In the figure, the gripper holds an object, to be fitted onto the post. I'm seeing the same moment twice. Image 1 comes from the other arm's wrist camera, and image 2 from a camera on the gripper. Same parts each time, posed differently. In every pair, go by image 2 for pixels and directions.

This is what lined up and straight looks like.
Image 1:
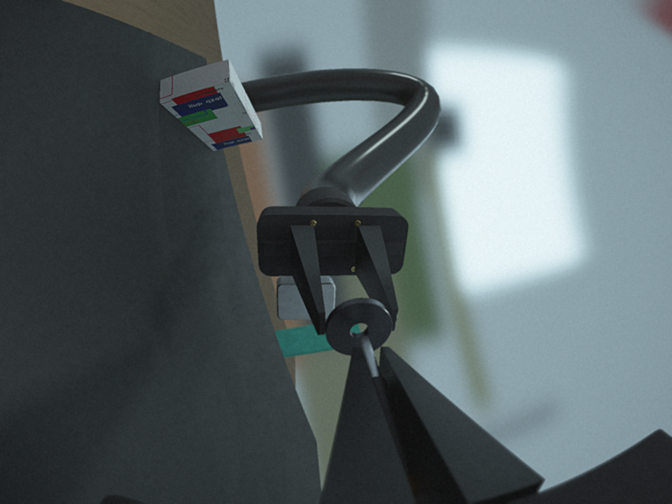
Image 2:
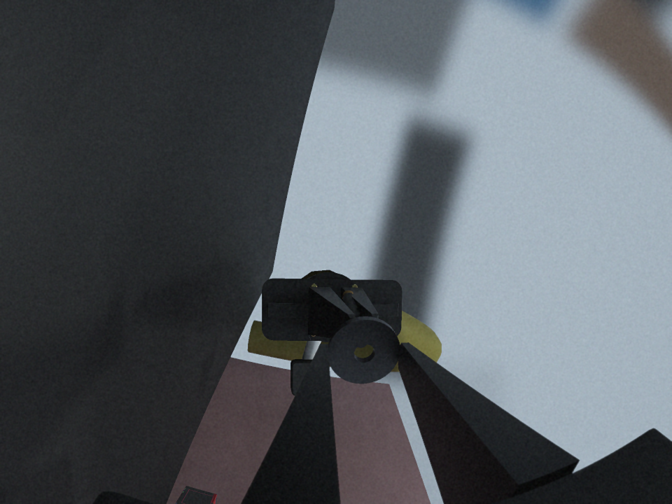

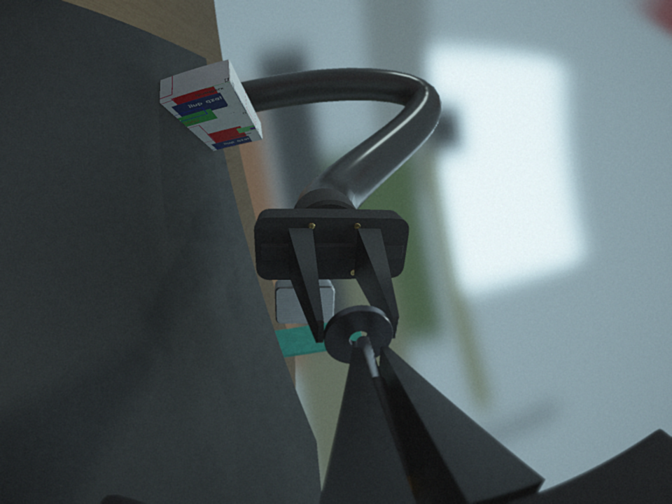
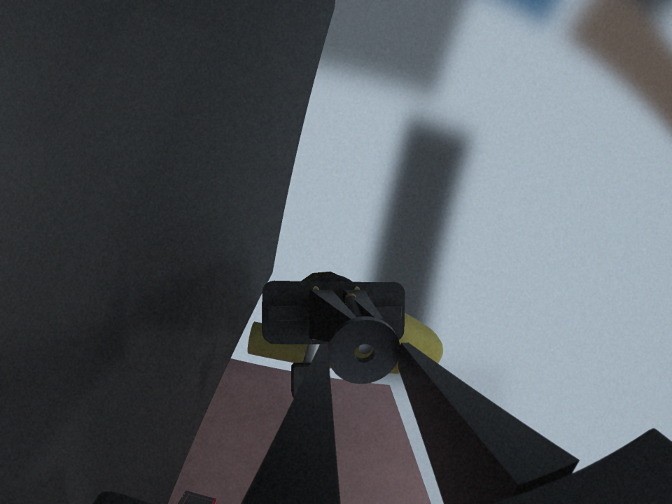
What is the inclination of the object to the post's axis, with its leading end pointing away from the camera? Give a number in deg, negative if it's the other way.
0

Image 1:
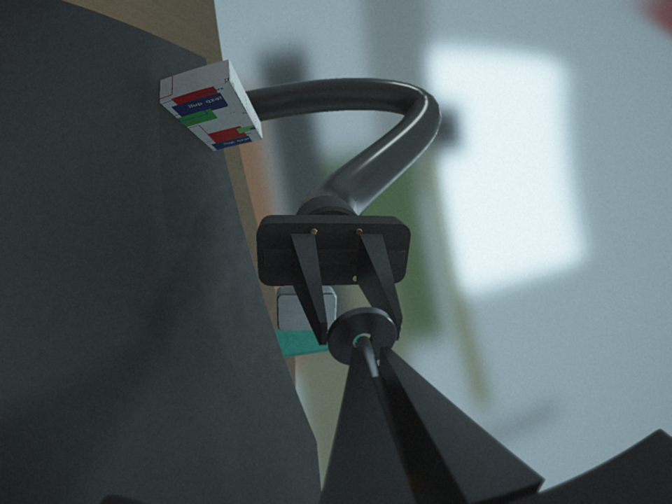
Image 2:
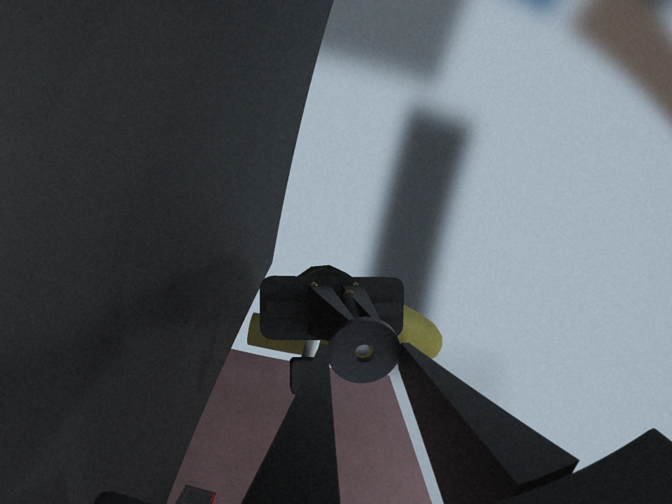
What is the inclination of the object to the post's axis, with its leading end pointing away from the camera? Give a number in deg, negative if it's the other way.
0
